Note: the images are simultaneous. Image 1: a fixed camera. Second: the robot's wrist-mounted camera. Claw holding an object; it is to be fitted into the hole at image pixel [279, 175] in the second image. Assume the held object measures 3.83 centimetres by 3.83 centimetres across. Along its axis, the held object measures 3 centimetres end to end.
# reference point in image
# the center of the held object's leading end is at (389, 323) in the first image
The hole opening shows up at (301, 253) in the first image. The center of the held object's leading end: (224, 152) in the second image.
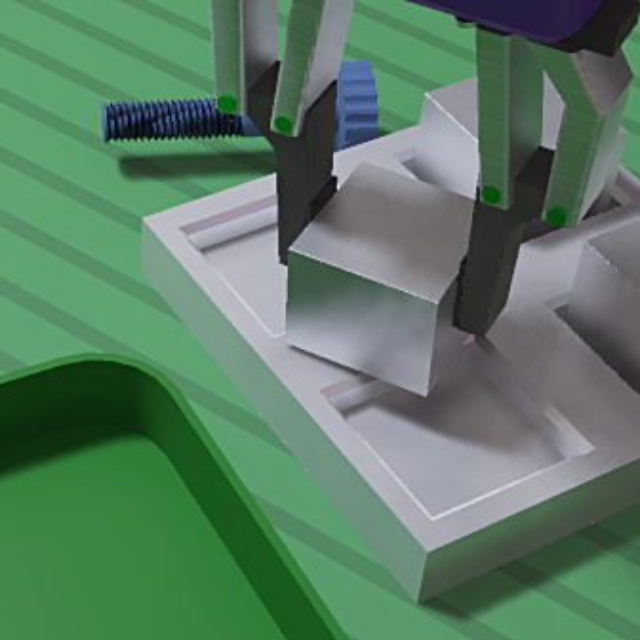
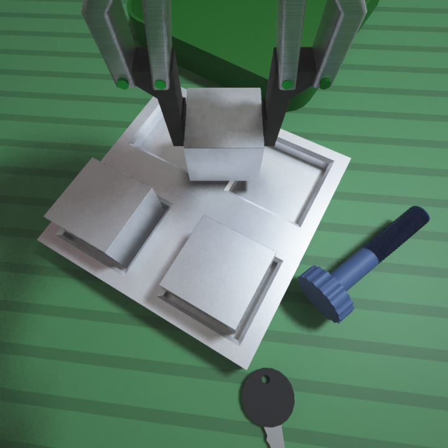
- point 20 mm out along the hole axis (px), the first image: (308, 192)
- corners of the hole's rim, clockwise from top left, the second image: (263, 133), (330, 162), (298, 223), (228, 189)
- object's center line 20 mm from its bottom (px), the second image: (224, 130)
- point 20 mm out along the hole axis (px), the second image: (284, 155)
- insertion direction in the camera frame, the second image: [0.04, 0.37, 0.93]
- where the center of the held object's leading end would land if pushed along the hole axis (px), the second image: (224, 155)
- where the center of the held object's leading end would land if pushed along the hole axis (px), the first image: (388, 331)

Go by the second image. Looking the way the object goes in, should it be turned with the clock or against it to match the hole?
With it

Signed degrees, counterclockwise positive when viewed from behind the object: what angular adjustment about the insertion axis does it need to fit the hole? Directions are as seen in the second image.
-30

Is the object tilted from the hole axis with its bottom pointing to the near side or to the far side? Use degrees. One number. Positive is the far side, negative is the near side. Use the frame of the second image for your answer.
-1

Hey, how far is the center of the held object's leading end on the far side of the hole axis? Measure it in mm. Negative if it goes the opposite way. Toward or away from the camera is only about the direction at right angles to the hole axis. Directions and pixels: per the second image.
+11

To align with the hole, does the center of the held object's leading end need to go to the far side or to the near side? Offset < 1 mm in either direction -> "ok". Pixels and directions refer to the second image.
near side

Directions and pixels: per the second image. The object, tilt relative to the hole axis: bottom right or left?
left

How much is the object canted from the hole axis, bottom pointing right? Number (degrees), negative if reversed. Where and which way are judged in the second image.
-2
